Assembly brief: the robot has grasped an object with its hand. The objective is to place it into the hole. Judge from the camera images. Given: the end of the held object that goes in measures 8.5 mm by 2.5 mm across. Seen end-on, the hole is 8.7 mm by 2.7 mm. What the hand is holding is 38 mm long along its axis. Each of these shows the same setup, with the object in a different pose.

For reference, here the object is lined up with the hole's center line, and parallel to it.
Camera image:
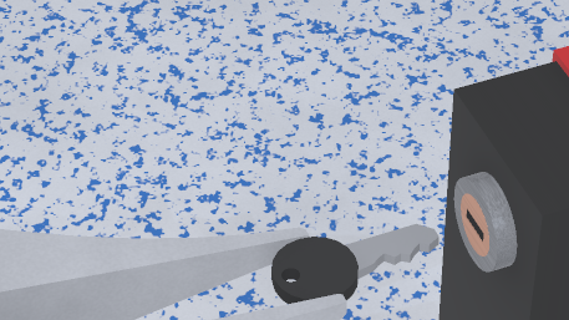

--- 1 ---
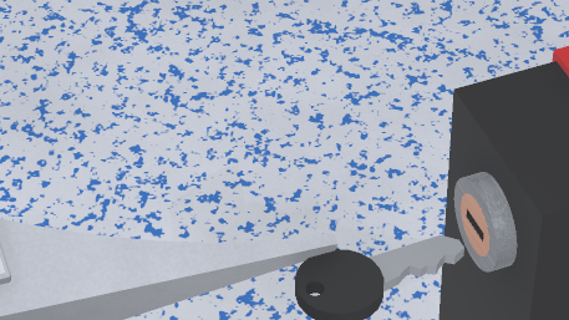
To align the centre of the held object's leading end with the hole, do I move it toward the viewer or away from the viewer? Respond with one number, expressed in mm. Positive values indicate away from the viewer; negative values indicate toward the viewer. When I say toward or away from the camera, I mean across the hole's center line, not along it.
9.7
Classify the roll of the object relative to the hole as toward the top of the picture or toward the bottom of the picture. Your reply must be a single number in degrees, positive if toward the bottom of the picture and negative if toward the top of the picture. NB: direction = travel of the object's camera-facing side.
0
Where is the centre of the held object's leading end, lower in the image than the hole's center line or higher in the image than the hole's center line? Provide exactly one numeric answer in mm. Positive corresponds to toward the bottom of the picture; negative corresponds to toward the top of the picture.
3.9
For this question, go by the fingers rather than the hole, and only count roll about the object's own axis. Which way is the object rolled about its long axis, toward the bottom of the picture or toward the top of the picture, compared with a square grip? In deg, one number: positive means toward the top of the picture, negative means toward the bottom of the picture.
23
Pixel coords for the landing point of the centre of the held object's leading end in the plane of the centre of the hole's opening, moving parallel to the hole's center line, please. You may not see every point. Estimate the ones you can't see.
(495, 237)

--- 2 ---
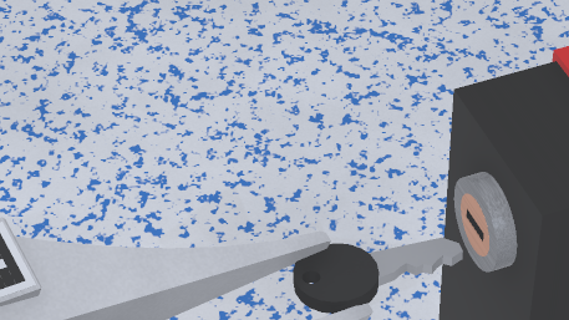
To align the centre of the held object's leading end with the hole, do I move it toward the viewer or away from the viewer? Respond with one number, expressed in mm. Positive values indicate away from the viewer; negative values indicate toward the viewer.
-0.7
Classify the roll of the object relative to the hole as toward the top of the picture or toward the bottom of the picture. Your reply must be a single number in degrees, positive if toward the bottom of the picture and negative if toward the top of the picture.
-4
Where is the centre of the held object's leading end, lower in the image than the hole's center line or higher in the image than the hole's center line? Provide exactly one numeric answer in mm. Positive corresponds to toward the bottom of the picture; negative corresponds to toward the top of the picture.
4.6
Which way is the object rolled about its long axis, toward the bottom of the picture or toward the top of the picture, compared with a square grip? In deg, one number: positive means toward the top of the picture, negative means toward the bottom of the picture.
24
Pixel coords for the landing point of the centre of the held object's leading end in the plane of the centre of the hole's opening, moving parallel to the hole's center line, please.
(480, 245)

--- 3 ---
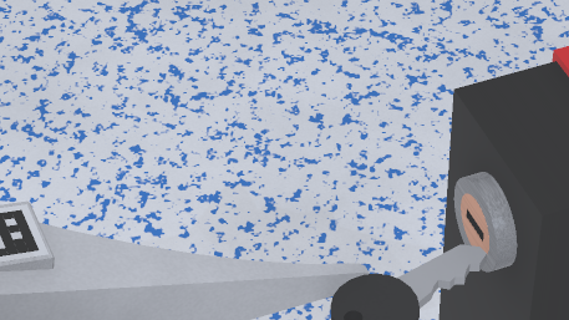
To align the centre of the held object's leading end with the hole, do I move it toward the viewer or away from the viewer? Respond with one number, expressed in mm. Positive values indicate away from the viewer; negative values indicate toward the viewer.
5.9
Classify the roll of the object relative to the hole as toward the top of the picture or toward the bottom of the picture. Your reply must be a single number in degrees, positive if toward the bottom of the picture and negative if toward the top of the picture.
0
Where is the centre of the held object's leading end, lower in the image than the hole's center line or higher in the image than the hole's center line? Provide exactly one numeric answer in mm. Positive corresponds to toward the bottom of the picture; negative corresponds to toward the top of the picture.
6.6
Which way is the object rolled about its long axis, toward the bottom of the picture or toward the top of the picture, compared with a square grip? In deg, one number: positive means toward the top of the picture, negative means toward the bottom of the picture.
0
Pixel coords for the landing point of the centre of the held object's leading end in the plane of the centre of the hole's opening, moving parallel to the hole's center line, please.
(492, 251)

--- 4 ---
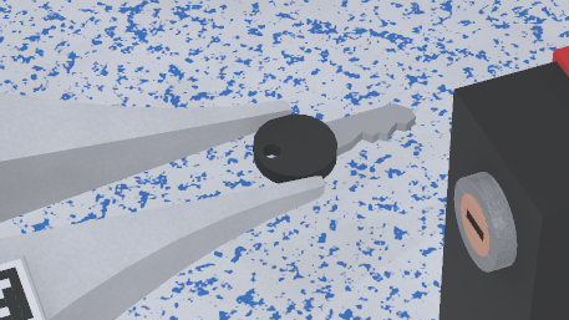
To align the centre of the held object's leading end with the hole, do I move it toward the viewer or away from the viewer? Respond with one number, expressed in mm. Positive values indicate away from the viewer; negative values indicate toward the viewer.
-12.5
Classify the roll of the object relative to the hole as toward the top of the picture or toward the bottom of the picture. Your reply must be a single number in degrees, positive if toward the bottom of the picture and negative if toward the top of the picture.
5
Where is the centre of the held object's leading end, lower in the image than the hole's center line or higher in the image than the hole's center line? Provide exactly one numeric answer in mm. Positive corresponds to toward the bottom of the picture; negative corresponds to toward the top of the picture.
-27.1
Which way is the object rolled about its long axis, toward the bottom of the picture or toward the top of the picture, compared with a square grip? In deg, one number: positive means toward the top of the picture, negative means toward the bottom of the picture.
10
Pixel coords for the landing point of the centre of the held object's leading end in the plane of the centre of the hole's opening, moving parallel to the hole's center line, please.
(423, 113)
